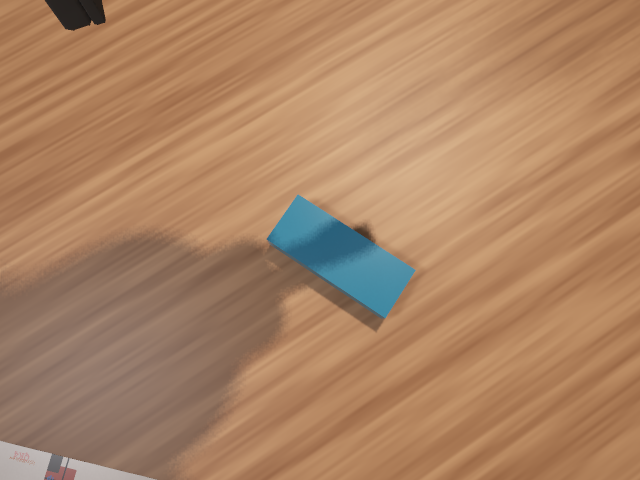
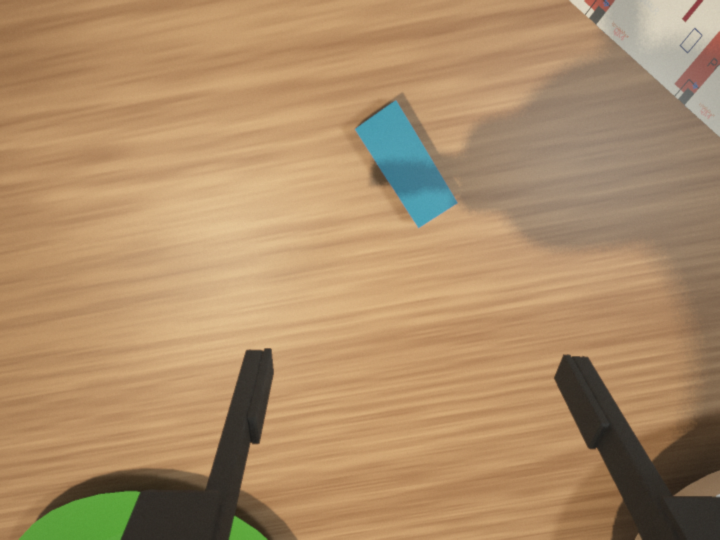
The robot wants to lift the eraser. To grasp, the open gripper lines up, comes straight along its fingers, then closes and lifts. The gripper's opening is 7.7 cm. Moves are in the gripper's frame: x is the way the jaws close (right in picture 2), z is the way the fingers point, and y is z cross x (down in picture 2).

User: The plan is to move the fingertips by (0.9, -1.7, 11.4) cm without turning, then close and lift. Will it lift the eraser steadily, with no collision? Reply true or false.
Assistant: true

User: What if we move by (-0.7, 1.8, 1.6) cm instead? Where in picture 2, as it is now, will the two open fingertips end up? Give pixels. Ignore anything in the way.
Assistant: (262, 362) and (500, 367)

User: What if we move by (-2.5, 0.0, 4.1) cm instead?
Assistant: (218, 272) and (442, 277)

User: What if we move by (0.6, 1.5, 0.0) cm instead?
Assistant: (296, 396) and (562, 401)

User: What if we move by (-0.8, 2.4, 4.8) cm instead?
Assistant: (276, 313) and (473, 318)
